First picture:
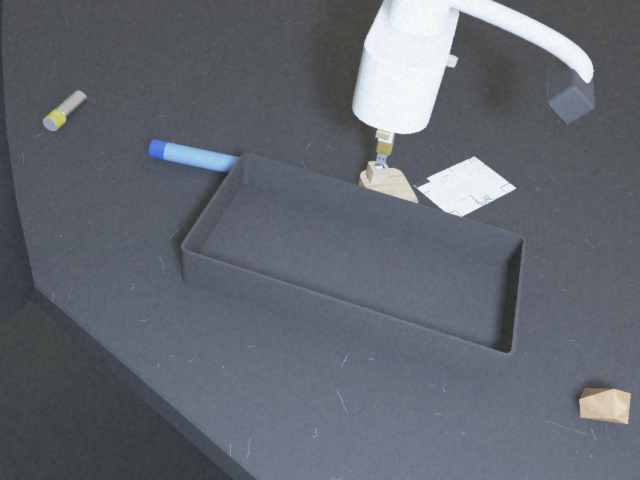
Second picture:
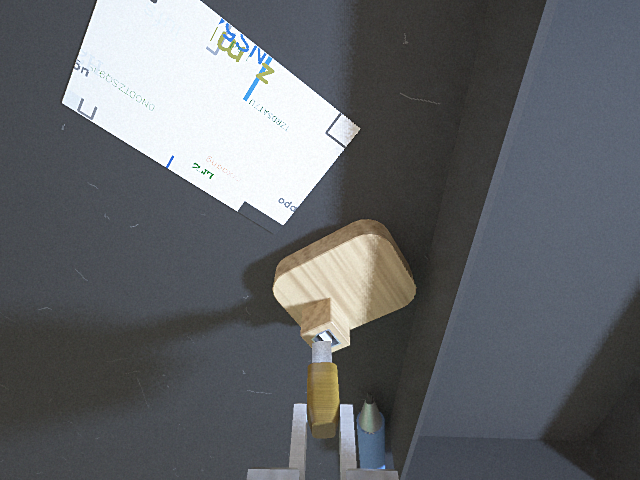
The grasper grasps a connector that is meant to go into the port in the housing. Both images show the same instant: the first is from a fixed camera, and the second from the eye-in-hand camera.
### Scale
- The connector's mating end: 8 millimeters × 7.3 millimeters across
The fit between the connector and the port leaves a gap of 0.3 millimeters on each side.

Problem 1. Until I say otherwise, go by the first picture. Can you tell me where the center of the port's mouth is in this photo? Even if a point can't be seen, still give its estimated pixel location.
(379, 166)

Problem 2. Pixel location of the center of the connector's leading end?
(381, 161)

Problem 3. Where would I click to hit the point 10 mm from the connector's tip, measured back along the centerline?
(383, 152)

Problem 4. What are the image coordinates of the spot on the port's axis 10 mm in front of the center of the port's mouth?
(381, 157)

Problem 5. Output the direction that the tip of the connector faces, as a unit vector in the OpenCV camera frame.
[-0.11, 0.68, 0.72]

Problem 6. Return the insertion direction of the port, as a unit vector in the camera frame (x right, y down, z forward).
[-0.13, 0.70, 0.70]

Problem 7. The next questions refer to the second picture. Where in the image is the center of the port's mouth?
(325, 340)

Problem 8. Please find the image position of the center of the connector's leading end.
(321, 347)

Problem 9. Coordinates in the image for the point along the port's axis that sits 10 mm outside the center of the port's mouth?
(325, 360)

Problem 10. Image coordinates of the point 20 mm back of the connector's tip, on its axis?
(322, 392)

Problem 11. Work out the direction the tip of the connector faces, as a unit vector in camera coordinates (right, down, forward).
[-0.02, -0.56, 0.83]

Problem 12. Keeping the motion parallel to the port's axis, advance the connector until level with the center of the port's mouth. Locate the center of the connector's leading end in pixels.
(321, 339)

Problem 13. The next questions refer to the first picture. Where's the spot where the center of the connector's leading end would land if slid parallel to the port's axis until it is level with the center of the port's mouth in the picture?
(380, 165)

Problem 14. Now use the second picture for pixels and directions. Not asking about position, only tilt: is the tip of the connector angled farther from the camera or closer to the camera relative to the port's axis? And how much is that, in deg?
1° closer

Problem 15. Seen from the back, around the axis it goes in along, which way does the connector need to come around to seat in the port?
Counterclockwise

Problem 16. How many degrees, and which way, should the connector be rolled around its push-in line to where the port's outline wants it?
32° counterclockwise.

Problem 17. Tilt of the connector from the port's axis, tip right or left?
left

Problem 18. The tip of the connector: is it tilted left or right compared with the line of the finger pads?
left

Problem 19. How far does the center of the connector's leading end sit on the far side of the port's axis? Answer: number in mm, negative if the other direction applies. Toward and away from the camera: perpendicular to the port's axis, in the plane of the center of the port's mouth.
-1

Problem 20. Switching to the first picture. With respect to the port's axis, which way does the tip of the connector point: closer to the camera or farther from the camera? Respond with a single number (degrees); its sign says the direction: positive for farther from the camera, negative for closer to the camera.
2

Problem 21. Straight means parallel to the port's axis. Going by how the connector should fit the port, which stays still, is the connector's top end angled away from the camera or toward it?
The top end is angled 2 degrees toward the camera.
